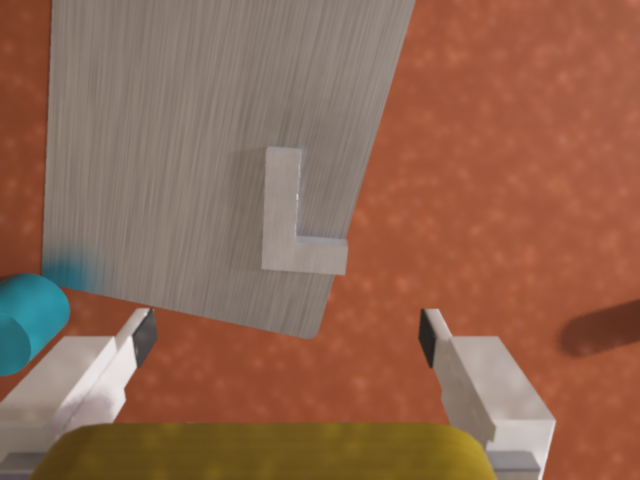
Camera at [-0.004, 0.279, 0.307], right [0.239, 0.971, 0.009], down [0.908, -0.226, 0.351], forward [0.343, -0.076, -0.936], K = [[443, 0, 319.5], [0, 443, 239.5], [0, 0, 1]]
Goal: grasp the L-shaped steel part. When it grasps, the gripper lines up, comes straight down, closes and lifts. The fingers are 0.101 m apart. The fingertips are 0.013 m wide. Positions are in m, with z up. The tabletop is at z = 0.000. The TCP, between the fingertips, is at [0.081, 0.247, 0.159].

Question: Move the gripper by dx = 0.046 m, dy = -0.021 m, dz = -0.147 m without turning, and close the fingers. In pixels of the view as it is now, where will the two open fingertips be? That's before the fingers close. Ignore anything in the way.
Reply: [219, 276] and [357, 276]

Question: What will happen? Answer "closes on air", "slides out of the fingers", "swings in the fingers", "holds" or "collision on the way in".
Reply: slides out of the fingers

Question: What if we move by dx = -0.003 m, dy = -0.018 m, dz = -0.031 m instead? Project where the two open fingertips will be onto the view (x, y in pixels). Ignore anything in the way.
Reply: [138, 289] and [363, 290]

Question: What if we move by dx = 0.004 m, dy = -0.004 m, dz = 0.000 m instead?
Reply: [151, 334] and [412, 334]

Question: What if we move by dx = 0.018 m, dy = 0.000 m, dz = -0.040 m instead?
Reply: [198, 311] and [407, 311]

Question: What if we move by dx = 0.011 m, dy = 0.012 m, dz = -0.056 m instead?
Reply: [223, 277] and [421, 278]

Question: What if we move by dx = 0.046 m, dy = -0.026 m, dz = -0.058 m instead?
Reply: [178, 347] and [363, 347]

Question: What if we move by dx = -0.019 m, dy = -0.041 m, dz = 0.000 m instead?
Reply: [33, 303] and [303, 303]

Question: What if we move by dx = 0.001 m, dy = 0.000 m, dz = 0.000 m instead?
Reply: [157, 326] and [419, 326]
